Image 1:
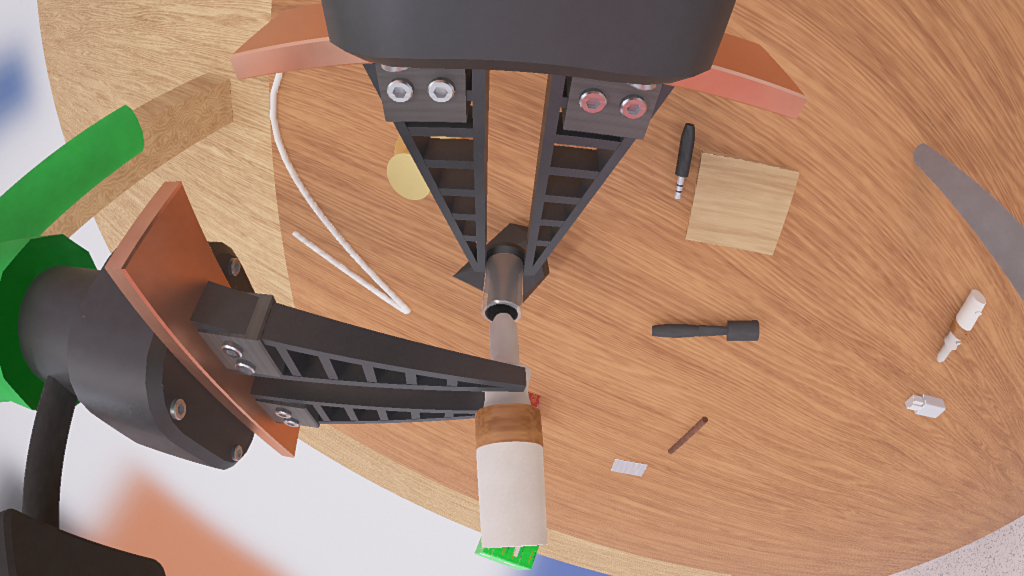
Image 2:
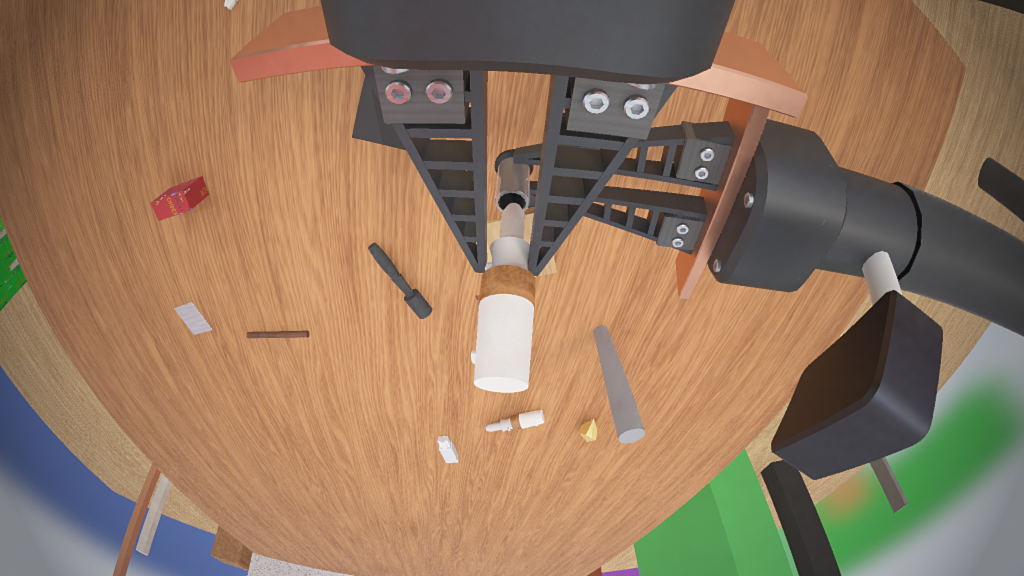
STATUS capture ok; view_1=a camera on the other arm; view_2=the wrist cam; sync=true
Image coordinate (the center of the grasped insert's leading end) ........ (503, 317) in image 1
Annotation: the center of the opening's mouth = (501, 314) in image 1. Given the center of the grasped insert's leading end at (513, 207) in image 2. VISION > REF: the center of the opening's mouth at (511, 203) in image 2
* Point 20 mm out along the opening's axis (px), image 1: (497, 373)
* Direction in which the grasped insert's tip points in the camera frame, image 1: [-0.05, -0.79, 0.61]
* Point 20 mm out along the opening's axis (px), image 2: (509, 244)
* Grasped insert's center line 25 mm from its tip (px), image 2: (509, 266)
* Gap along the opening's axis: 2 mm
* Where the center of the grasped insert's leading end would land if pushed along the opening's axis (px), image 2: (514, 204)
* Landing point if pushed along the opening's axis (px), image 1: (503, 312)

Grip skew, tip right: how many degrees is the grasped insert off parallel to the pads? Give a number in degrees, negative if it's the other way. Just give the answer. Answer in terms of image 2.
1

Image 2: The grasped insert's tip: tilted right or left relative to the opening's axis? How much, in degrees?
1 degree right

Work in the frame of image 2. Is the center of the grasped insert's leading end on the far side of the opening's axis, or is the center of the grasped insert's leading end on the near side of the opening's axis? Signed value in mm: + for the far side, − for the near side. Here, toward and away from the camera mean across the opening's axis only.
0

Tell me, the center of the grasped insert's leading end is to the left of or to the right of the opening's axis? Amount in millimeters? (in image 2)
1 mm right

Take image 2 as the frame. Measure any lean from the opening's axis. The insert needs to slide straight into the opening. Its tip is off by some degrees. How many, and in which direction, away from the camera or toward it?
5 degrees, toward the camera.
